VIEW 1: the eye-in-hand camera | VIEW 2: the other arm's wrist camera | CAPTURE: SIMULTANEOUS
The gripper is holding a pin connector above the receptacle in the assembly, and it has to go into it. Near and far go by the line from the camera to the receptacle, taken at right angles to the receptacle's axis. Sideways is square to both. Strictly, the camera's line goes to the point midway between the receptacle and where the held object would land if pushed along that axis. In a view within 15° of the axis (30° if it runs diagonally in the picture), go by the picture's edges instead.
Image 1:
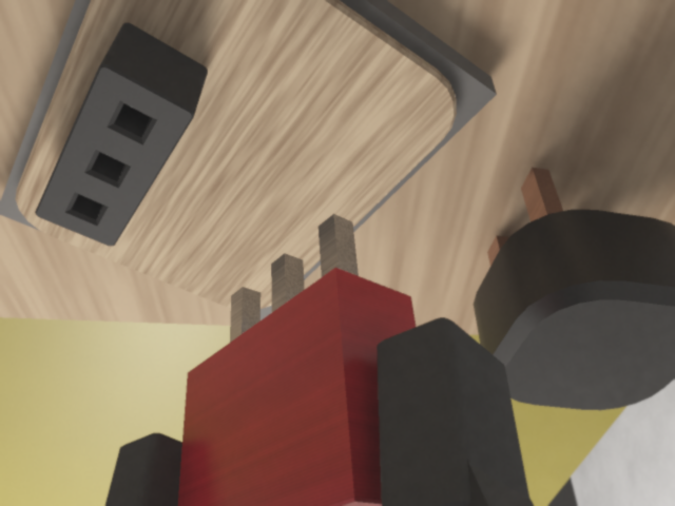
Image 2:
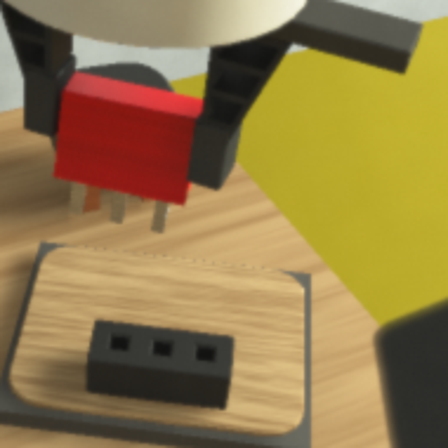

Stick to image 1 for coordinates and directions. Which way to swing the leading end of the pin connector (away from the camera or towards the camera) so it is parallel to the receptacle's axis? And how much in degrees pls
away, 7°
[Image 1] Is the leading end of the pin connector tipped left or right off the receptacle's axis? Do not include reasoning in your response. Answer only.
left
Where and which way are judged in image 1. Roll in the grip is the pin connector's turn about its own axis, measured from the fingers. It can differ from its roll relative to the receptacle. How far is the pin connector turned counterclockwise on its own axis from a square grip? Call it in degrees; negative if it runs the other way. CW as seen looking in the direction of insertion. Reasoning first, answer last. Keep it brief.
Across its leading end, its midline runs from [277, 258] to [296, 265]
Square in the fingers, that would run from [279, 257] to [294, 266]
So it's rolled about 11° counterclockwise
=> 11
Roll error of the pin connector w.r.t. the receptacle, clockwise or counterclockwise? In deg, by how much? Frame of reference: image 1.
clockwise, 4°
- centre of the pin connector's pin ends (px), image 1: [287, 261]
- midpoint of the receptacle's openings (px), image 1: [107, 169]
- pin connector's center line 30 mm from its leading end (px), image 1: [292, 455]
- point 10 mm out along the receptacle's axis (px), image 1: [90, 207]
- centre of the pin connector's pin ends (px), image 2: [116, 220]
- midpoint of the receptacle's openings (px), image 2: [161, 347]
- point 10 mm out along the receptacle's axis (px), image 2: [164, 322]
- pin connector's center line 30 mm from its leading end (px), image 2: [131, 126]
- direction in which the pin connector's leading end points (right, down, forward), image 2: [-0.14, 0.83, 0.55]
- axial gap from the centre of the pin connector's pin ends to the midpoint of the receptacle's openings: 19.5 mm
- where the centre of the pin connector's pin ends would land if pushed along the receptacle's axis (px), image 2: [114, 269]
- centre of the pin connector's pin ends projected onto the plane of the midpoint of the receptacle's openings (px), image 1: [295, 181]
